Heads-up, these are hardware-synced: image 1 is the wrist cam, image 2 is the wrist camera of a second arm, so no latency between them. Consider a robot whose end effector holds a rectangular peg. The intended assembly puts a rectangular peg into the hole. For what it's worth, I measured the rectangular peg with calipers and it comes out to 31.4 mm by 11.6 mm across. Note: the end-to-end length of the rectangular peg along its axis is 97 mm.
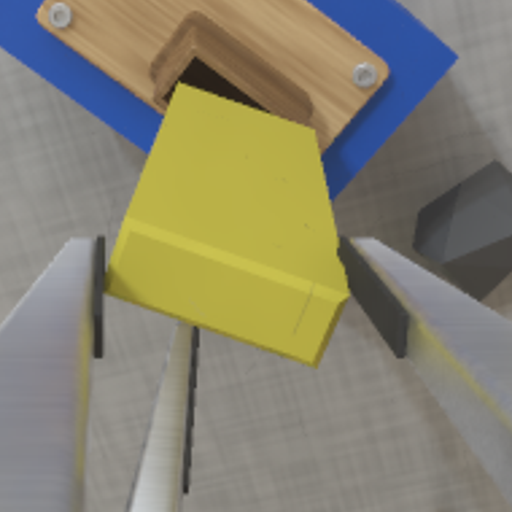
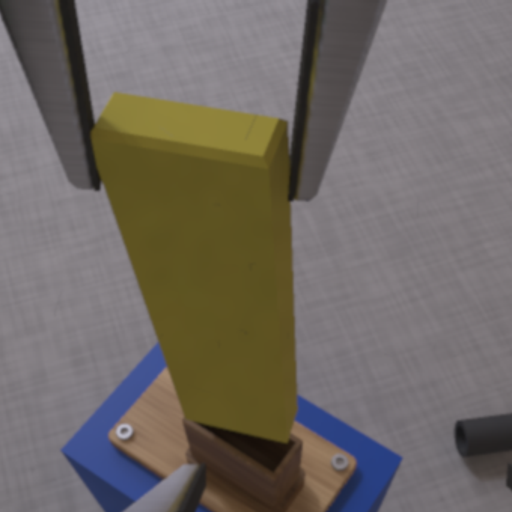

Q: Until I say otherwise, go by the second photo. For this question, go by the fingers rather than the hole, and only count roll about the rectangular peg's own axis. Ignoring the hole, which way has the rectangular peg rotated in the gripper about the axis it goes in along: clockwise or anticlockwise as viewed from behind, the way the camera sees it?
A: clockwise
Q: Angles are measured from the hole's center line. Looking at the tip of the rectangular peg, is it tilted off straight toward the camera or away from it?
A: Toward
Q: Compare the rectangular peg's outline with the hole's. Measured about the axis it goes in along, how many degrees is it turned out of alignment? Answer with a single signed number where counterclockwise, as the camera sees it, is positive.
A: +18 degrees
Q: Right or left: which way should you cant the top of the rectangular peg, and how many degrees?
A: Right, 3 degrees
